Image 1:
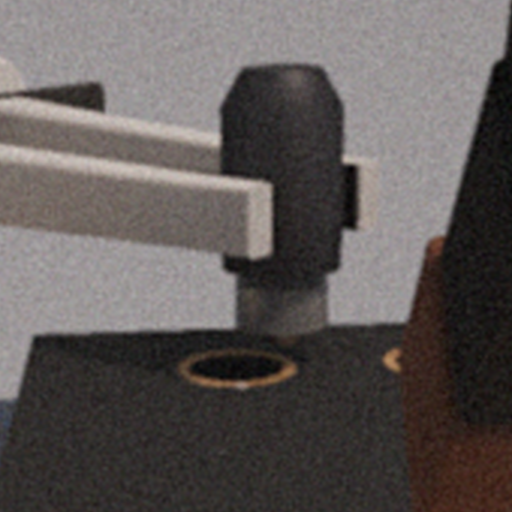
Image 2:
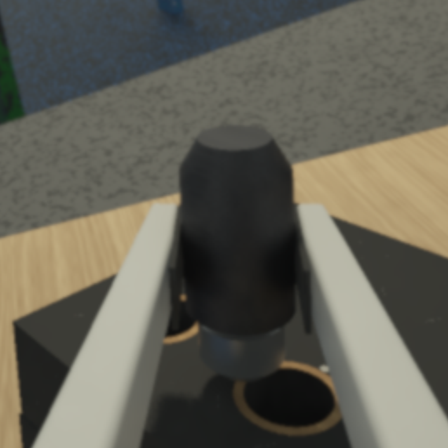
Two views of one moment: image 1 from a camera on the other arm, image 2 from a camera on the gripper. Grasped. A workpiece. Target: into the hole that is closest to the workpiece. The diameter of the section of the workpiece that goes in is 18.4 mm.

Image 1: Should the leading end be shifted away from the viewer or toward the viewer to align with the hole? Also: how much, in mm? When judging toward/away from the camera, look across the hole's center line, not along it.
4.8 mm toward
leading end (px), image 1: (281, 335)
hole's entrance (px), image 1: (236, 367)
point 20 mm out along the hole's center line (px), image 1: (235, 267)
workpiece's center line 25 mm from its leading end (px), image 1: (281, 209)
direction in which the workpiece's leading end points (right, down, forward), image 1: [0.02, 0.93, 0.36]
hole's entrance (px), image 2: (288, 395)
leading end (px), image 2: (241, 362)
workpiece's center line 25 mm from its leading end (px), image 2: (238, 255)
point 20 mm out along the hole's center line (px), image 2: (286, 309)
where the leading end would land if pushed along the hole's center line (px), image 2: (242, 383)
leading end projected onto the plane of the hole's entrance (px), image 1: (281, 360)
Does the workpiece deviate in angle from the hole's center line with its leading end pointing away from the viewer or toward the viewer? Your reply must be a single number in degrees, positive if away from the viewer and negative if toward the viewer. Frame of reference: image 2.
0
